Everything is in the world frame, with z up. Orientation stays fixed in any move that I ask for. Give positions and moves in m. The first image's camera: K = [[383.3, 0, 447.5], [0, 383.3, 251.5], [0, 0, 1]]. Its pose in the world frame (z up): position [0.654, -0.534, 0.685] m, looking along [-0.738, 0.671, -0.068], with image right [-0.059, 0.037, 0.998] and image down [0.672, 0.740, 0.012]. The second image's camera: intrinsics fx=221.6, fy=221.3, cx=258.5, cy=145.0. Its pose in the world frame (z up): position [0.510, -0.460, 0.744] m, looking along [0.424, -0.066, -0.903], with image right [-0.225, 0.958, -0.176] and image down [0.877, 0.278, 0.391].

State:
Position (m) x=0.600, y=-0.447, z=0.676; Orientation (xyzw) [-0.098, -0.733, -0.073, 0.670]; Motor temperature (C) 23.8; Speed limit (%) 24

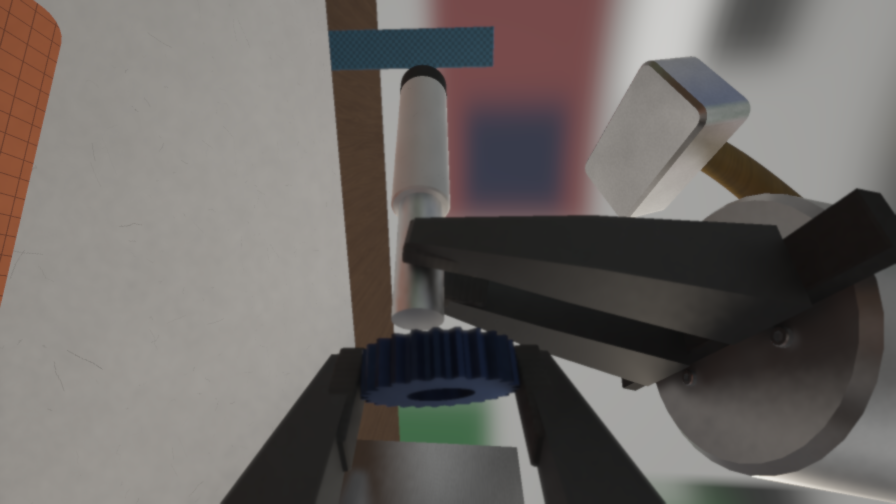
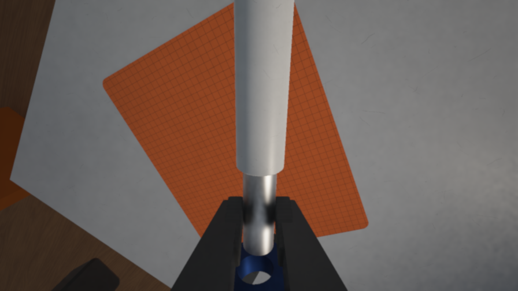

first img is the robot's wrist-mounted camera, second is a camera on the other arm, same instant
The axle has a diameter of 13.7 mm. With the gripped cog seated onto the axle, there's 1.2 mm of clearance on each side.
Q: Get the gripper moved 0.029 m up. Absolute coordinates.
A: x=0.600, y=-0.447, z=0.705
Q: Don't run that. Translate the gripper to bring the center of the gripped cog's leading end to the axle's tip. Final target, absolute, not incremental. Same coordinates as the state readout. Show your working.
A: Now at x=0.600, y=-0.447, z=0.676
Move by x=-0.008, y=-0.002, z=-0.006
x: 0.600 - 0.008 = 0.592
y: -0.447 - 0.002 = -0.449
z: 0.676 - 0.006 = 0.670
Answer: x=0.592, y=-0.449, z=0.670
